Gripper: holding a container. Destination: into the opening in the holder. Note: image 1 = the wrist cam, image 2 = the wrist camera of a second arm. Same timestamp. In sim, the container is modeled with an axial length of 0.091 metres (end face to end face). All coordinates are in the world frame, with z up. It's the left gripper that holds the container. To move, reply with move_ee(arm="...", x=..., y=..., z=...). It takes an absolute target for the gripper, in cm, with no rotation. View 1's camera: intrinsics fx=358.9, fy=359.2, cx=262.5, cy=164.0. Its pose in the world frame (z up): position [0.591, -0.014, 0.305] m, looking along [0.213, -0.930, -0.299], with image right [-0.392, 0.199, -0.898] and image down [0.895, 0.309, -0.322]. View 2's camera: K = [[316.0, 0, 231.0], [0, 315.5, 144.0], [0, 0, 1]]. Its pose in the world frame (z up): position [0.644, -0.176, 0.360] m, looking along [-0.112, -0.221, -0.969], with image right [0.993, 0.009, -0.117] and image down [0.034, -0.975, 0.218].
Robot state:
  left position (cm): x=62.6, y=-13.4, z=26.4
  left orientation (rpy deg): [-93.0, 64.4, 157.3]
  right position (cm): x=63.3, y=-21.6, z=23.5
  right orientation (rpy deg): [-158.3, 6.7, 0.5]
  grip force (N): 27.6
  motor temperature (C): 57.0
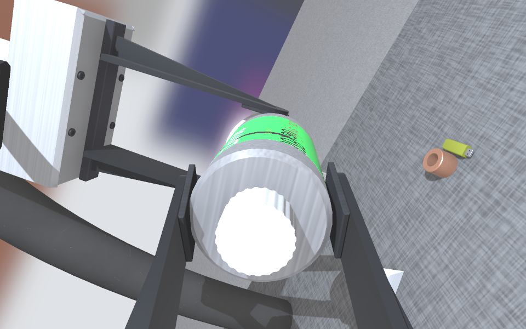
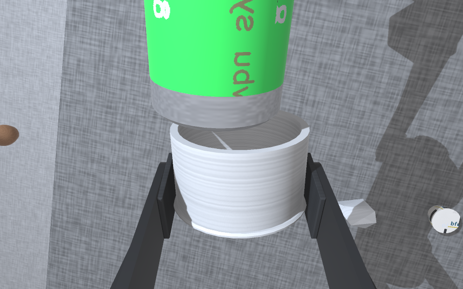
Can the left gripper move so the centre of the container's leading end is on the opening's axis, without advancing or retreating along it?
move_ee(arm="left", x=63.4, y=-13.3, z=26.1)
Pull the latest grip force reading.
27.6 N
